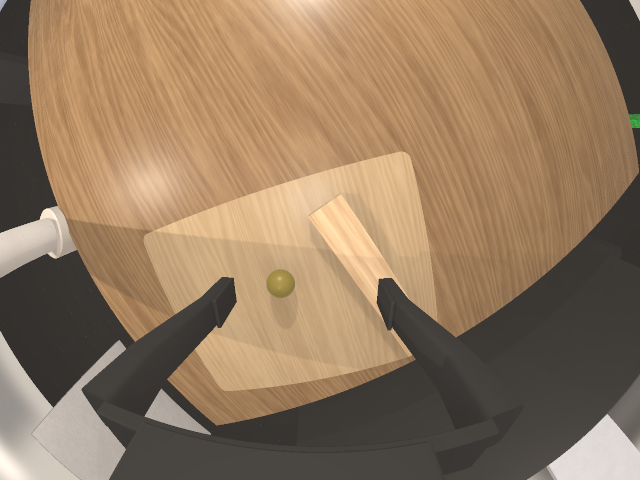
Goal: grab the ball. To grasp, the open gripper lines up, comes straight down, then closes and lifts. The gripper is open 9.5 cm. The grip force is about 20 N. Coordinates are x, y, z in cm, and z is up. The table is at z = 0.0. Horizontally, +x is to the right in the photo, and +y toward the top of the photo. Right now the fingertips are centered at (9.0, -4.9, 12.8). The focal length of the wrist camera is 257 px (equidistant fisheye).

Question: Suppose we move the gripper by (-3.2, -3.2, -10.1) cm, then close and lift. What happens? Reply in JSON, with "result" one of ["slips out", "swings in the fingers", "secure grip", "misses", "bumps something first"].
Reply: {"result": "slips out"}

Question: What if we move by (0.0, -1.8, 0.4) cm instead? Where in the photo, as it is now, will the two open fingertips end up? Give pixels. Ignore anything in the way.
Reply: (237, 315) and (376, 316)

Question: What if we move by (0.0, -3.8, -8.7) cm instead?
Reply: (265, 287) and (357, 287)
